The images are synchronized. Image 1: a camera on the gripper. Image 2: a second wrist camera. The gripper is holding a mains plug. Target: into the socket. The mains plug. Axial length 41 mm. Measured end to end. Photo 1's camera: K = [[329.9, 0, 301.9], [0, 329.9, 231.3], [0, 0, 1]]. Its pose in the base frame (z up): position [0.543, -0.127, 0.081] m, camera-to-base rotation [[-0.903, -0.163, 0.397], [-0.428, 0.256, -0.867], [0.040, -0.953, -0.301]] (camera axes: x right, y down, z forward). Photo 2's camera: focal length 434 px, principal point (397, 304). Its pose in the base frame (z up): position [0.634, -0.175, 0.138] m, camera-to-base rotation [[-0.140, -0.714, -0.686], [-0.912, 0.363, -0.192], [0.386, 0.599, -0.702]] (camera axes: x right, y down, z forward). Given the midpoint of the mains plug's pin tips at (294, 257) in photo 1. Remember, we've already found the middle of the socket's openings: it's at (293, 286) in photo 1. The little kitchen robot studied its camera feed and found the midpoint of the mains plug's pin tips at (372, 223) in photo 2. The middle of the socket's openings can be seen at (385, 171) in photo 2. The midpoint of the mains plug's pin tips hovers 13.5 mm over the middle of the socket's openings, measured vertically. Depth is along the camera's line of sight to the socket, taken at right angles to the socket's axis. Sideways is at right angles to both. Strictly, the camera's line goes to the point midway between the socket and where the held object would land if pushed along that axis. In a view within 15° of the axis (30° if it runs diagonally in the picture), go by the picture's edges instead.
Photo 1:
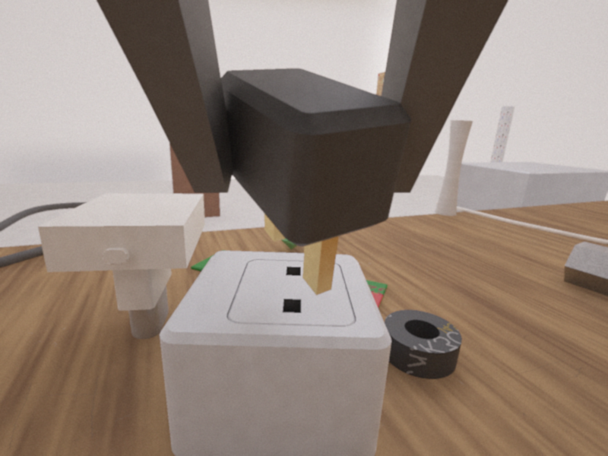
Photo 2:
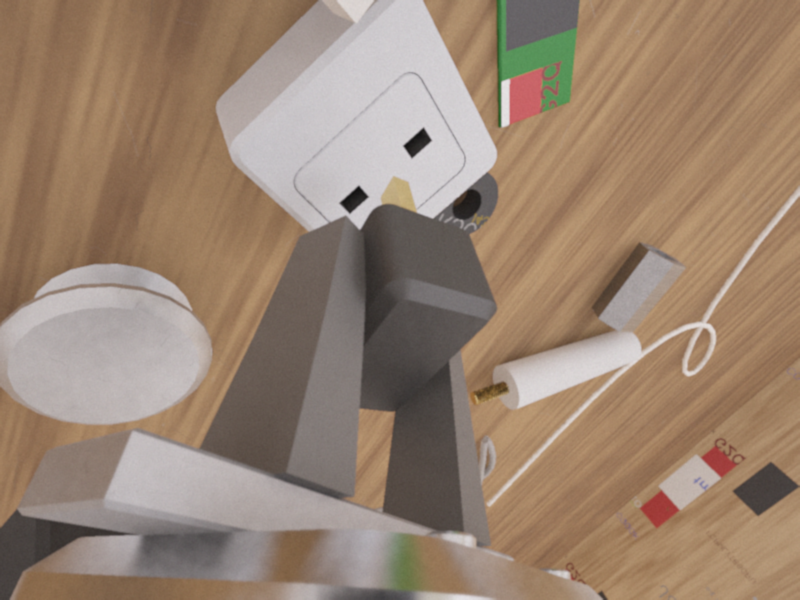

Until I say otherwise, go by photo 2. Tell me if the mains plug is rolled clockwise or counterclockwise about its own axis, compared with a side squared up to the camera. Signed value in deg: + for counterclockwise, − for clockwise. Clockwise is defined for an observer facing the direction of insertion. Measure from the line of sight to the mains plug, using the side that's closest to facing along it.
-34
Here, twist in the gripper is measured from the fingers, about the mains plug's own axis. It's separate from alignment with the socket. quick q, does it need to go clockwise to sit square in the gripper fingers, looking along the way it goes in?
yes
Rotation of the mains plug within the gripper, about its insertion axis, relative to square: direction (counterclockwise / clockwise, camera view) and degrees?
counterclockwise, 29°
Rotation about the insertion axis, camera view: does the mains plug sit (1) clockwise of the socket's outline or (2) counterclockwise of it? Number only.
2
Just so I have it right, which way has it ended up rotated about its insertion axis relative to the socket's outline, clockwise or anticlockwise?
Anticlockwise
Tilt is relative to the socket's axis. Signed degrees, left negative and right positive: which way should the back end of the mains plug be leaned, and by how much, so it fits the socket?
+17°
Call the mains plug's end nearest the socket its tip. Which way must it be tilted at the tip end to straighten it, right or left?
left
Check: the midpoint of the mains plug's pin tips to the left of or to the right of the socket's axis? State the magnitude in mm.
11 mm left
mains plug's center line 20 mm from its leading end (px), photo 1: (297, 186)
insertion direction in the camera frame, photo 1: [-0.04, 0.95, 0.30]
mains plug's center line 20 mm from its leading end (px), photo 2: (383, 283)
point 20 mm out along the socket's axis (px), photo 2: (417, 205)
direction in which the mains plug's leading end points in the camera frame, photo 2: [-0.15, -0.76, 0.63]
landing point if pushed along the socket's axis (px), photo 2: (355, 199)
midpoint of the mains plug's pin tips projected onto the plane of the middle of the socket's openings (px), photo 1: (292, 305)
